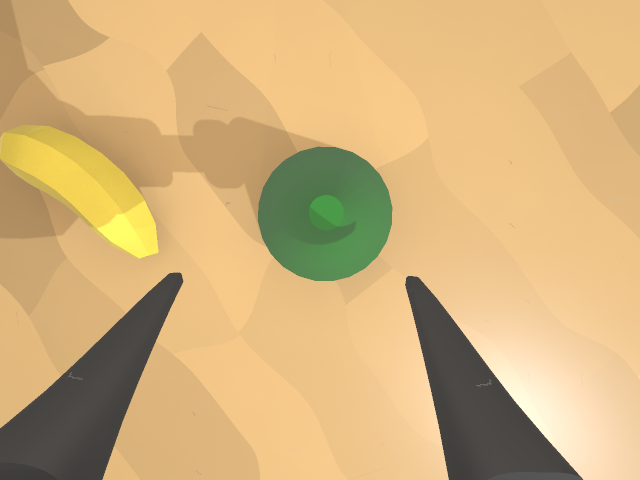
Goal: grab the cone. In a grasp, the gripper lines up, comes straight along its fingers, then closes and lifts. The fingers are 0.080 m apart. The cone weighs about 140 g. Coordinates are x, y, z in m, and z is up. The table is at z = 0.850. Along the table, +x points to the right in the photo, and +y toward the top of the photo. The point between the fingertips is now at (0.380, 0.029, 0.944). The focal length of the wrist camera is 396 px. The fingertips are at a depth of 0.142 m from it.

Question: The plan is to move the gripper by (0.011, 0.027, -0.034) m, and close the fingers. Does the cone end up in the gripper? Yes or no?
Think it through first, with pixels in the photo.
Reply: Open fingertips: (233, 206) and (415, 209)
Their height above the table: 0.060 m
Way in: clear.
The fingers overlap it by 0.021 m from their tips.
Width at the pads: 0.029 m
Once gripped, the pads press on it about 20° from head-on.
Weight: about 140 g
Center of mass: (325, 214)
The pads can hold that.
Answer: Yes
